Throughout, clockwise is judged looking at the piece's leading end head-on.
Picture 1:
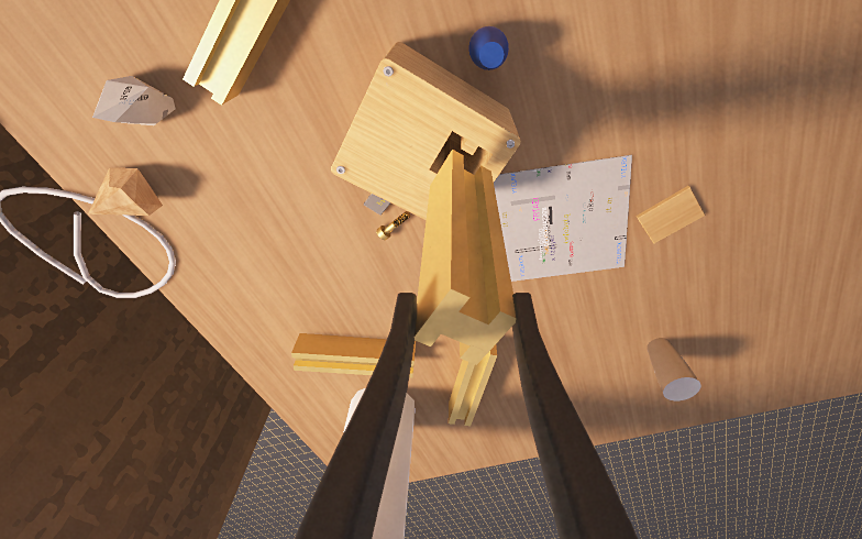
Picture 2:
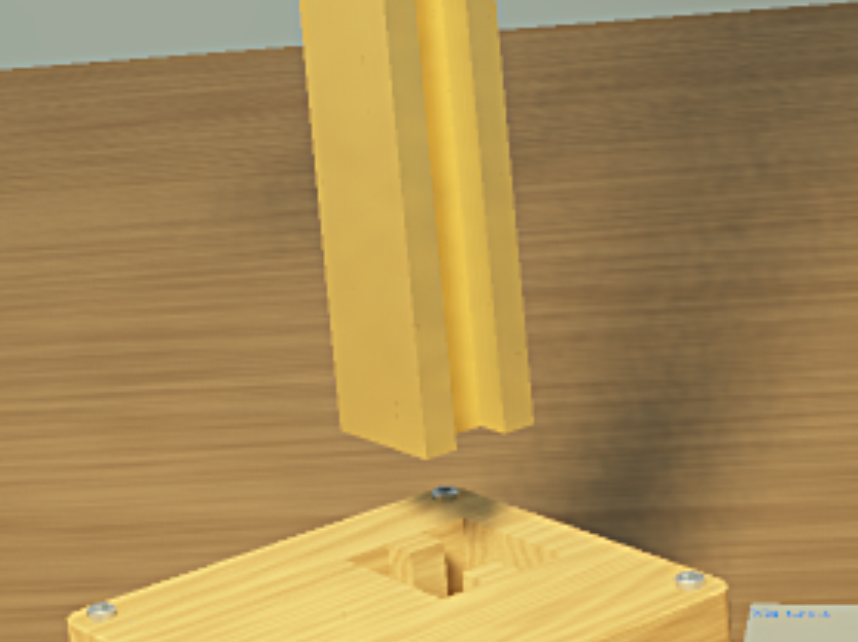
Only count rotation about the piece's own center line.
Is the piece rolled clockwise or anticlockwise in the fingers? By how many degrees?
Anticlockwise, 31.0 degrees
